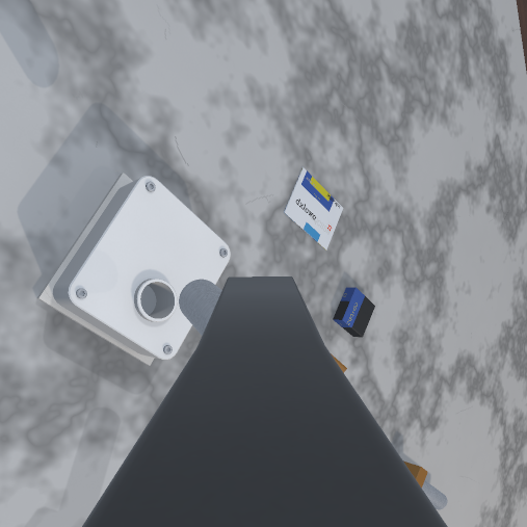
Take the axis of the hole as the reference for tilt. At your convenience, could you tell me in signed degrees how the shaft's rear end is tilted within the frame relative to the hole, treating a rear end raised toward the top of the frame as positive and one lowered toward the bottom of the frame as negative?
-16°

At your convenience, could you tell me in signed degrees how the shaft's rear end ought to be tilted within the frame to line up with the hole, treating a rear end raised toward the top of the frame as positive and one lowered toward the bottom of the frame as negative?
+16°

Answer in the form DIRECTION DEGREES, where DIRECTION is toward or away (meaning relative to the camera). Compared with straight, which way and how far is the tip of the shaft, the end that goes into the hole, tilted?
away 13

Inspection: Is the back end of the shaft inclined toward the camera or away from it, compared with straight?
The back end is inclined 13° toward the camera.

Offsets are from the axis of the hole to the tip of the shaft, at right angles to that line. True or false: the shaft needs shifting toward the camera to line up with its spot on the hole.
False

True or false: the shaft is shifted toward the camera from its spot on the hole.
True

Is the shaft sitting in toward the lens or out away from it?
in
